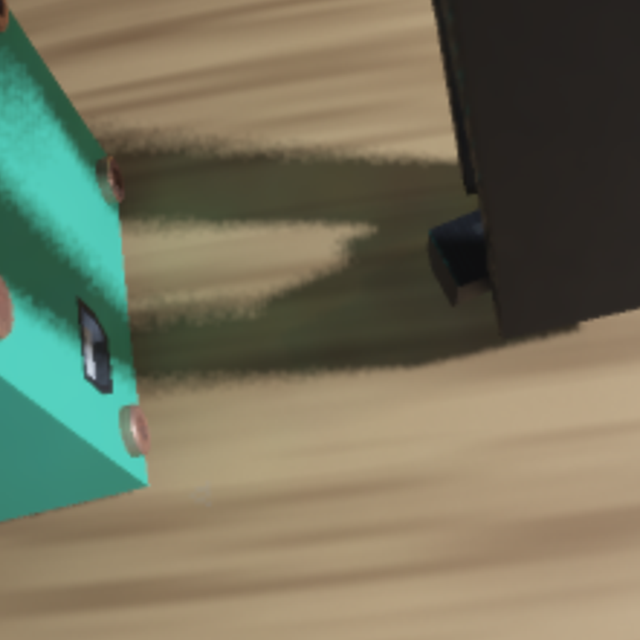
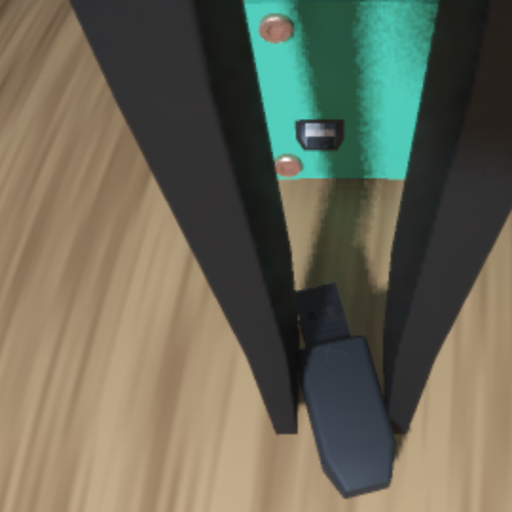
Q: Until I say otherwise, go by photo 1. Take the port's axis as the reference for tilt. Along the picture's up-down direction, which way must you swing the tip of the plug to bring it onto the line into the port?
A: Upward
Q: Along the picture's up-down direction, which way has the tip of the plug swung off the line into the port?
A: Downward
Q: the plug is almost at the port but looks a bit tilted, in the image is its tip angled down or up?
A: its tip is angled down.
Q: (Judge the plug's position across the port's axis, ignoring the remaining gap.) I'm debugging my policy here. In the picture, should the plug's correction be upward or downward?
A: Upward
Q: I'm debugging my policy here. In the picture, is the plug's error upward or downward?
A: Downward
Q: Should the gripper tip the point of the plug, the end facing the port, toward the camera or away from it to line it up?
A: Away from it
